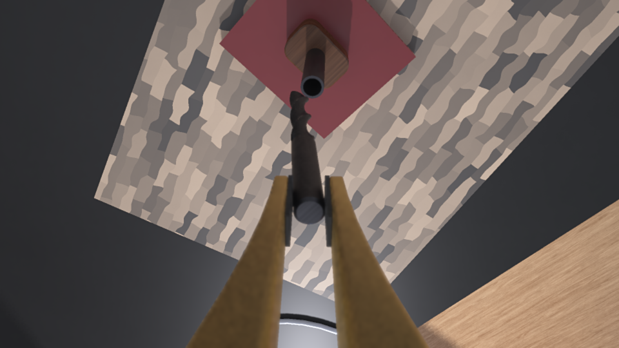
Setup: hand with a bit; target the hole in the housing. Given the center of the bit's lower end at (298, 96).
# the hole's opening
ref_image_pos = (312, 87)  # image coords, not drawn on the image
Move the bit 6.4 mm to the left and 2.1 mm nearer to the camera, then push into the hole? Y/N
No. That move goes the wrong way. Swing the bit's tail end 5 deg to the left and 4 deg further from the camera, pivoting on its leading end. Move the bit 6.4 mm to the right and 2.1 mm nearer to the camera. Then push it straight in.
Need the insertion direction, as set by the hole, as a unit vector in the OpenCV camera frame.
[0.03, -0.52, 0.85]
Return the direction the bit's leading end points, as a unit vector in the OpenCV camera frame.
[-0.06, -0.48, 0.88]
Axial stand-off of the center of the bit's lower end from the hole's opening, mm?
11.9 mm
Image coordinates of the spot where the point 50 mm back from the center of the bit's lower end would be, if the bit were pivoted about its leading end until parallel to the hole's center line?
(291, 138)
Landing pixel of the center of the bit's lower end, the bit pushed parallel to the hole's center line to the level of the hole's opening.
(300, 89)
